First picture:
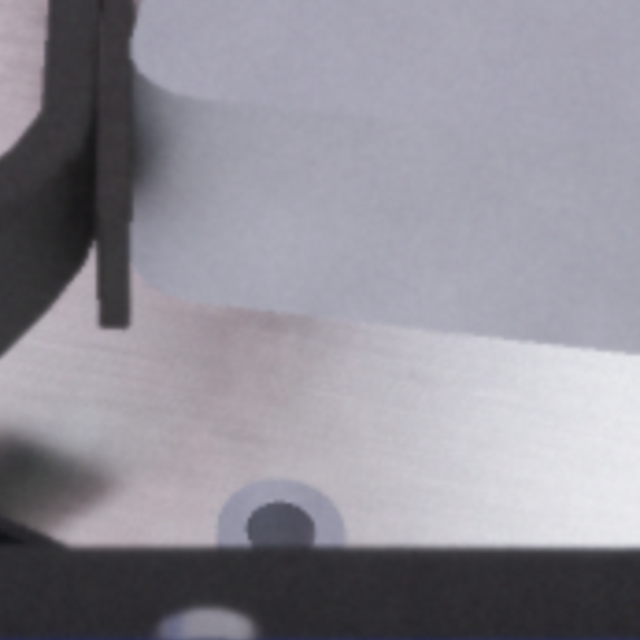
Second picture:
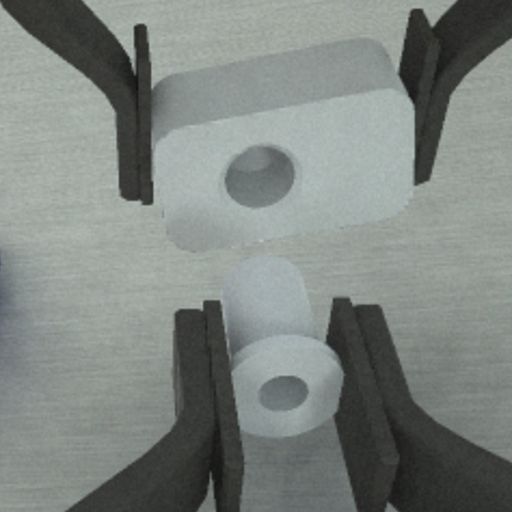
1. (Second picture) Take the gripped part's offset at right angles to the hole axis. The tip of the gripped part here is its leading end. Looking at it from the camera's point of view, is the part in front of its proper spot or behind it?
front

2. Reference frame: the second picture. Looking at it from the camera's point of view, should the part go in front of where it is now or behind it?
behind

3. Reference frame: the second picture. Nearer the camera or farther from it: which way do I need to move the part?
Farther from it.

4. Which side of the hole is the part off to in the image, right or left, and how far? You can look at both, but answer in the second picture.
Left, 3 mm

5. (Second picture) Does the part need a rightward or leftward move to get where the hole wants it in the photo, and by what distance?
Rightward, 3 mm

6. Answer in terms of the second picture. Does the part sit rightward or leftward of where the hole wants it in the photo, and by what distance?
Leftward, 3 mm
